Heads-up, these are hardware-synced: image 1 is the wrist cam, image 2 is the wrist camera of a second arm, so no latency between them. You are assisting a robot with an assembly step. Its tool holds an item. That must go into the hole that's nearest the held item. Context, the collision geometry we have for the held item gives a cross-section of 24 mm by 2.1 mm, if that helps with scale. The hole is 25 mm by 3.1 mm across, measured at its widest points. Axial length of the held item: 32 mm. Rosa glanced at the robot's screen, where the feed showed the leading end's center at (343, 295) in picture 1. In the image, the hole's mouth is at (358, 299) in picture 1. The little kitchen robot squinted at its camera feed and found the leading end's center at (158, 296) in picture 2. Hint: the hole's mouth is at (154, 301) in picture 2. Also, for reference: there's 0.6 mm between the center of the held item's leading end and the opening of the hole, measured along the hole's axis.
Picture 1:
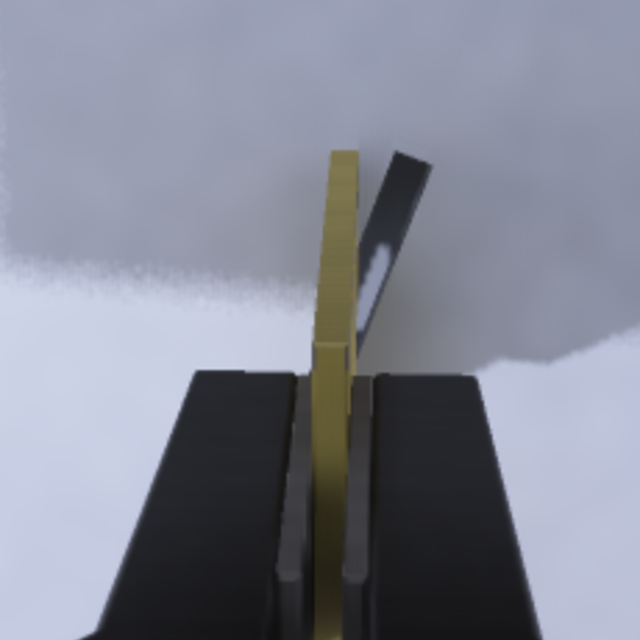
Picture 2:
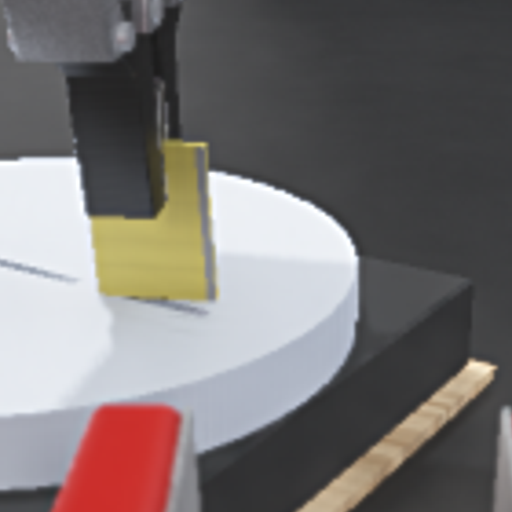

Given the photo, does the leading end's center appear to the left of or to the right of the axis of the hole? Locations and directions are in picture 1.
left
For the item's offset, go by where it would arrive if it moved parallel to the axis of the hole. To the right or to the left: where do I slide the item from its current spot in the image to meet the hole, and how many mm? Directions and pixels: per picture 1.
To the right, 1 mm
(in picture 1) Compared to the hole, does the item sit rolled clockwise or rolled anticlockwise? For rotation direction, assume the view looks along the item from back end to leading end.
anticlockwise
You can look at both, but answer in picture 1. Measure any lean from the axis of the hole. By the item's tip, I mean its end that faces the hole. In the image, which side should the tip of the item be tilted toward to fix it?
Right
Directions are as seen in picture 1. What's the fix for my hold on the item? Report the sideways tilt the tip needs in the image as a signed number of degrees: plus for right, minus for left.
7°
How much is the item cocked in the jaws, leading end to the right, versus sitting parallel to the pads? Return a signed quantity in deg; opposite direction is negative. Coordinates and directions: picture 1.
0
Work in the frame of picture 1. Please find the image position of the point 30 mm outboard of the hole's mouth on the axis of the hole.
(293, 495)
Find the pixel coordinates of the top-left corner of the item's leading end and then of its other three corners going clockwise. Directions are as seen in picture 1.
(330, 149), (359, 150), (355, 431), (329, 431)
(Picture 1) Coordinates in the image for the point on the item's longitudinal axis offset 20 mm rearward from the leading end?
(335, 424)
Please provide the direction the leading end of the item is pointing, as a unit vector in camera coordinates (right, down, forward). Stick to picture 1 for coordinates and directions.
[0.02, -0.39, 0.92]
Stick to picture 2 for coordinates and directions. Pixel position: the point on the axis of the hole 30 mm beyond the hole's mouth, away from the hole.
(149, 150)
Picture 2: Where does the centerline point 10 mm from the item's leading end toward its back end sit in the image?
(153, 250)
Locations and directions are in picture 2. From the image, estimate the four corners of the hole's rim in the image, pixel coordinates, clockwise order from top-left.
(98, 291), (108, 286), (212, 311), (202, 317)
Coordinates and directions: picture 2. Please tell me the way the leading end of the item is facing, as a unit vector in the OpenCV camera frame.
[0.02, 0.89, 0.46]
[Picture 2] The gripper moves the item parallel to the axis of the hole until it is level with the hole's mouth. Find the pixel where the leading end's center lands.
(158, 299)
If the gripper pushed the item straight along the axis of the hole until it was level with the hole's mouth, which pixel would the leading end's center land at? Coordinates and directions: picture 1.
(344, 292)
